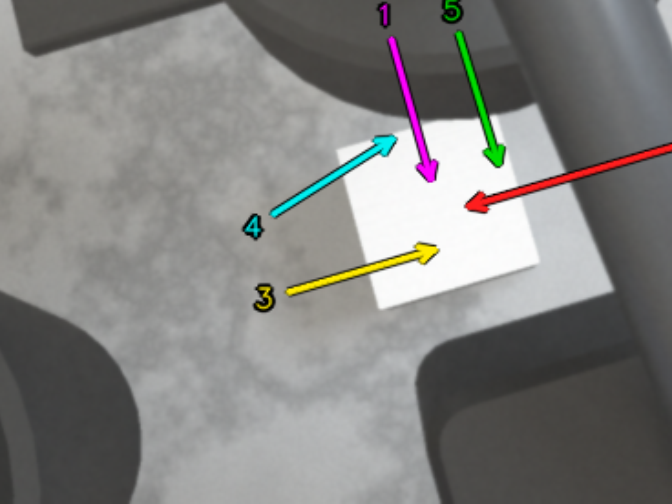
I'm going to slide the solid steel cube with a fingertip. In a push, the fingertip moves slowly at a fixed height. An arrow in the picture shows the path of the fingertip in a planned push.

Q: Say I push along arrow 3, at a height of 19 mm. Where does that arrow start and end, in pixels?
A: From (289, 292) to (434, 249)

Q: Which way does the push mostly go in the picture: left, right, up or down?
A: right

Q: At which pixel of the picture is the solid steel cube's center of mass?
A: (440, 212)

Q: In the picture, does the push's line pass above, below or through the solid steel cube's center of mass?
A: Below it

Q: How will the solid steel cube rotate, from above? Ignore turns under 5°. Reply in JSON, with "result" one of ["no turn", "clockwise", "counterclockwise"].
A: {"result": "counterclockwise"}
